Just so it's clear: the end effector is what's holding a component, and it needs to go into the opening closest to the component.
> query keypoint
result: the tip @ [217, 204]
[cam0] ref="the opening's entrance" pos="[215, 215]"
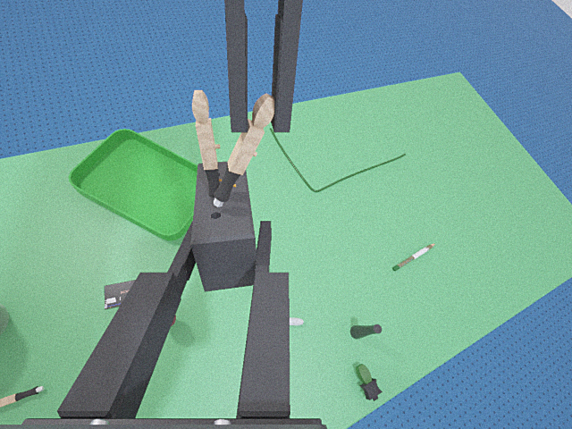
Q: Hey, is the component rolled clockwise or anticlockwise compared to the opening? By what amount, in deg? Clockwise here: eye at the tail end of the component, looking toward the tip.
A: Unclear from this view: somewhere between 21 deg clockwise and 18 deg anticlockwise. I'd look again from closer, or from another side.

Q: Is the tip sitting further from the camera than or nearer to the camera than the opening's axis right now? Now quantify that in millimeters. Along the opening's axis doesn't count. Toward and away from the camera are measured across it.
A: Further, 4.1 mm

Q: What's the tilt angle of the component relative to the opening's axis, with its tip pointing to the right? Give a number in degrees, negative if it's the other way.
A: -27

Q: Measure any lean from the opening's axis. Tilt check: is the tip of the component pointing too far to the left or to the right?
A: left
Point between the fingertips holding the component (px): [259, 126]
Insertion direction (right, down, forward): [-0.03, 0.74, 0.67]
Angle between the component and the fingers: 24 deg
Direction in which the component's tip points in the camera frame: [-0.48, 0.69, 0.54]
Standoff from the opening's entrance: 3.9 mm
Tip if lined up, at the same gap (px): [214, 209]
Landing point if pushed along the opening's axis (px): [218, 209]
